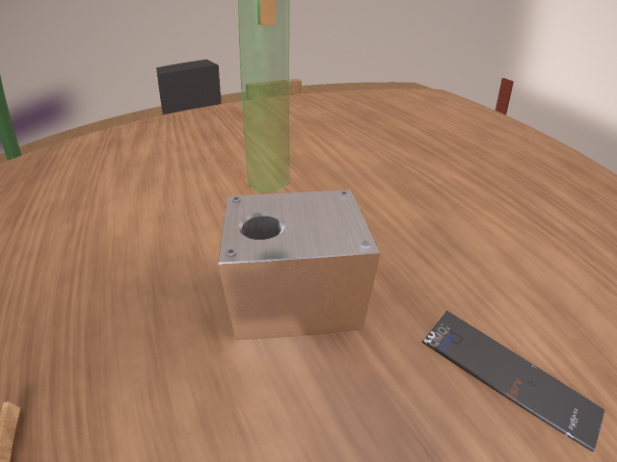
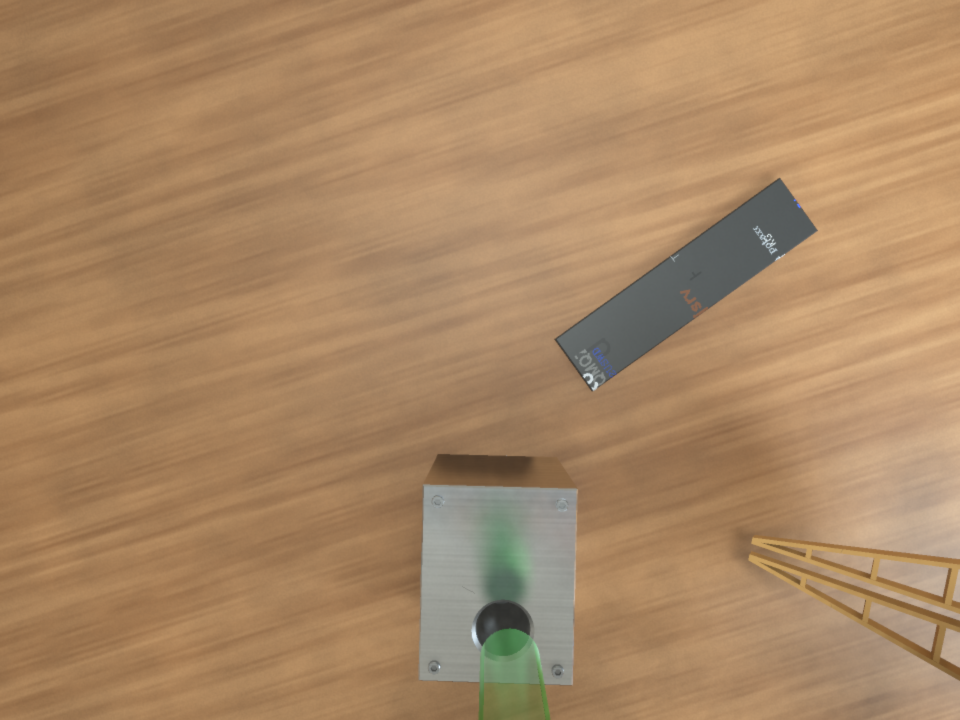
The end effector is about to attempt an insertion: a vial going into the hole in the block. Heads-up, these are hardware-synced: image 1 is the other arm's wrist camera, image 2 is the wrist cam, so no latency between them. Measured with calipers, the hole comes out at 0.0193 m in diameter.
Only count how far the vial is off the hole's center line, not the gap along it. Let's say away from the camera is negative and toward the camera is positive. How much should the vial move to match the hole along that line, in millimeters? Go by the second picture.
-4.3 mm
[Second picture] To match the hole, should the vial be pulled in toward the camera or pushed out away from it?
Pushed out
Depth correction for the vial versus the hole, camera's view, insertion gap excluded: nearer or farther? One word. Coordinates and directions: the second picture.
farther
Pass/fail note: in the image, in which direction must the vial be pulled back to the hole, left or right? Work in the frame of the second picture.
Left
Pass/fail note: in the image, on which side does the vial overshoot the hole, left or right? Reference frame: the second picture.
Right
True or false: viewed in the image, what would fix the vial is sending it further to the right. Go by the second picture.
False
